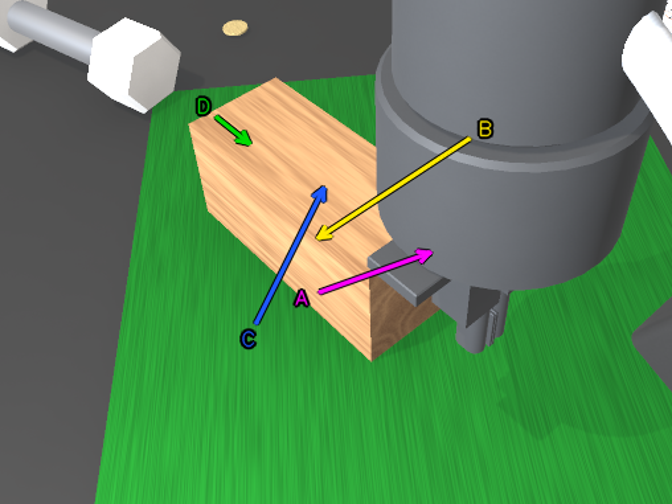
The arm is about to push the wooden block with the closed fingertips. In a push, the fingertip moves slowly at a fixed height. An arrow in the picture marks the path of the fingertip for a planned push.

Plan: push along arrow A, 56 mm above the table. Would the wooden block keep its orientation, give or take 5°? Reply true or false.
false
